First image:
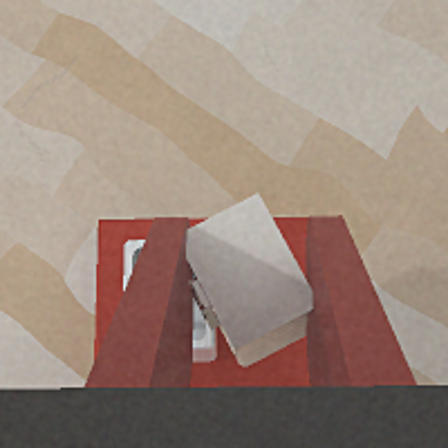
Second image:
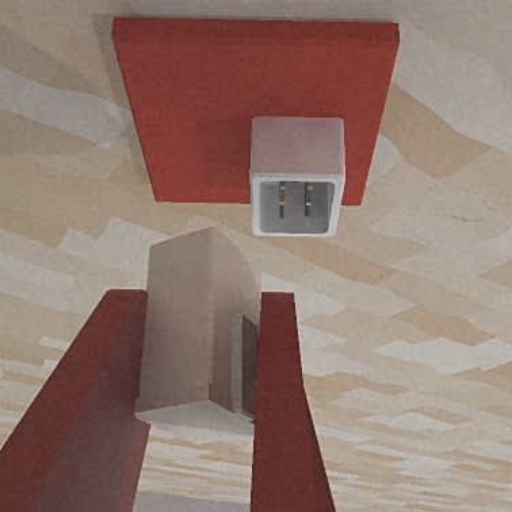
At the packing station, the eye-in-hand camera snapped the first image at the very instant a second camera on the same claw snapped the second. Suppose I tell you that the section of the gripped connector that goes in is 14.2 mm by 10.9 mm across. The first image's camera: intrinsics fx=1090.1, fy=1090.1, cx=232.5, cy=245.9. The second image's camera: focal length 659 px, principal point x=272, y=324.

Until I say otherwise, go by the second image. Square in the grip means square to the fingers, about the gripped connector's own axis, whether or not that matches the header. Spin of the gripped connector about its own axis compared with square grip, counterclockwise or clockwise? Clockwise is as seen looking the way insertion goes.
Counterclockwise

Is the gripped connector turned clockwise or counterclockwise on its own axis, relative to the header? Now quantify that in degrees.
Counterclockwise, 27 deg

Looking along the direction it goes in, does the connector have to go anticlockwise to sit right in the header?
No

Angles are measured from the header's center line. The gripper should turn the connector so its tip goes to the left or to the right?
So the tip goes to the right.

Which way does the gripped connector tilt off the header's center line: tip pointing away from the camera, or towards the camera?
Away

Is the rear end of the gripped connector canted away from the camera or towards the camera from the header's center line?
Towards

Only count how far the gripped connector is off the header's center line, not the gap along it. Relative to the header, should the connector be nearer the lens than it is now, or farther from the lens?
Farther

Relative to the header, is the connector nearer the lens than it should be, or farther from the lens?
Nearer
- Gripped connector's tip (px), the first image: x=252, y=307
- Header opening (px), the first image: x=168, y=293
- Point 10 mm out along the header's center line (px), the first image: x=163, y=277
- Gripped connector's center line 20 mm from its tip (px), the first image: x=248, y=278
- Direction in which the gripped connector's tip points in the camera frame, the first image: [0.05, 0.23, 0.97]
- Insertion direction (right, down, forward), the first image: [0.02, 0.27, 0.96]
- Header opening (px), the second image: x=295, y=209
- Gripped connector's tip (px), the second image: x=207, y=258
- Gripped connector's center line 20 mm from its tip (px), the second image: x=203, y=390
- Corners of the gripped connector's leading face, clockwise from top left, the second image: x=146, y=244, x=214, y=223, x=263, y=271, x=201, y=288
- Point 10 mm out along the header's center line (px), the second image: x=295, y=264
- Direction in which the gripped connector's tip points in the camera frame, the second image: [-0.02, -0.90, 0.43]
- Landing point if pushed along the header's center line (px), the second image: x=211, y=189
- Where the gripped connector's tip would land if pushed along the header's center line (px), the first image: x=252, y=324
